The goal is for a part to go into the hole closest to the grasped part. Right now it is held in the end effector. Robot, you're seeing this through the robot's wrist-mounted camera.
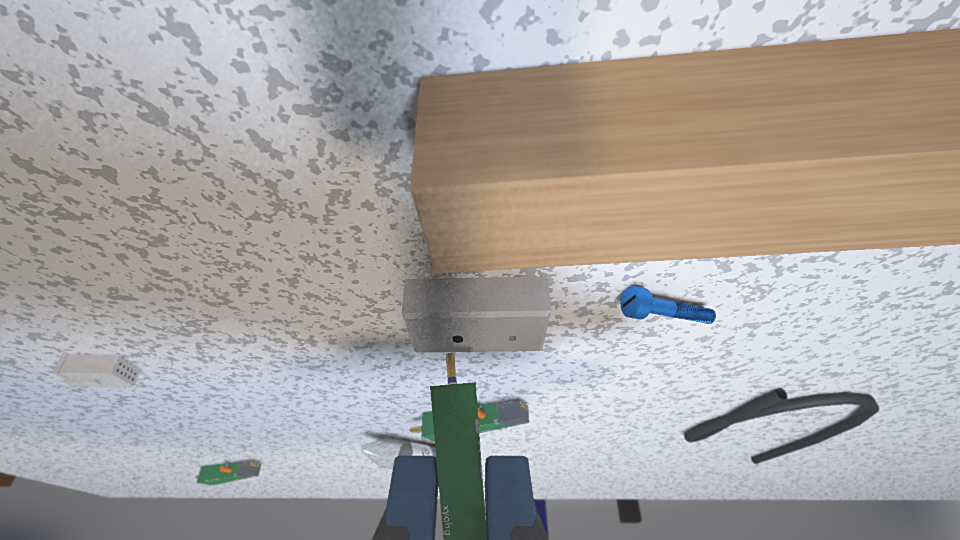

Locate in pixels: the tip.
(450, 355)
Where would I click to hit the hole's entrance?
(457, 339)
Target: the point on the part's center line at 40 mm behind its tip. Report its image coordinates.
(462, 506)
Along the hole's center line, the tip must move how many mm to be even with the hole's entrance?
5.5 mm
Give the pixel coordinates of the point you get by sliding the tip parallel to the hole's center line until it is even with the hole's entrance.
(450, 338)
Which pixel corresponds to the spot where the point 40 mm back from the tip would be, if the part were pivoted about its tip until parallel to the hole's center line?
(446, 508)
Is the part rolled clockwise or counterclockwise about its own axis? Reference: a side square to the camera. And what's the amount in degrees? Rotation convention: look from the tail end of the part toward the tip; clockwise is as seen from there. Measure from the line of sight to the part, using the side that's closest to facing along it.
Unclear from this view: somewhere between 27° clockwise and 4° counterclockwise. A closer look or another angle would help.
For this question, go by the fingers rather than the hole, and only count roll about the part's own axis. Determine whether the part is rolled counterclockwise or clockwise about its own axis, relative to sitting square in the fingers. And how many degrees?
Unclear from this view: probably between 8° clockwise and 23° counterclockwise. I'd look again from closer, or from another side.
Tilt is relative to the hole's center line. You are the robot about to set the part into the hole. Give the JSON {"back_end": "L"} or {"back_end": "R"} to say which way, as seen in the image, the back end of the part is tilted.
{"back_end": "R"}
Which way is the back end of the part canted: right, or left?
It's canted right.
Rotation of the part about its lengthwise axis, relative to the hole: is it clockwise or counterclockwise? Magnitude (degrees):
Hard to tell from this view: somewhere between 7° clockwise and 24° counterclockwise. I'd look again from closer, or from another side.
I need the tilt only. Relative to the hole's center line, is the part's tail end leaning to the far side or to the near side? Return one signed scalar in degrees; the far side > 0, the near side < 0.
-1
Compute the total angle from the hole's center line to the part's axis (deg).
6°
